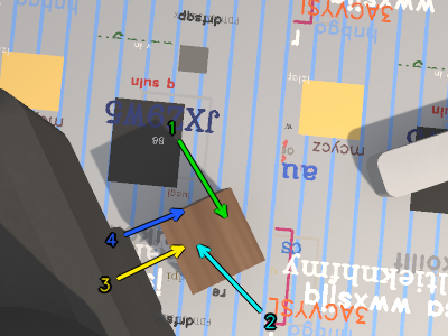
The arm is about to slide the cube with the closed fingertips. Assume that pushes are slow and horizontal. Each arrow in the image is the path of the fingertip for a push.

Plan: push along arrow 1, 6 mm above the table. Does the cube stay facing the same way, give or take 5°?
No
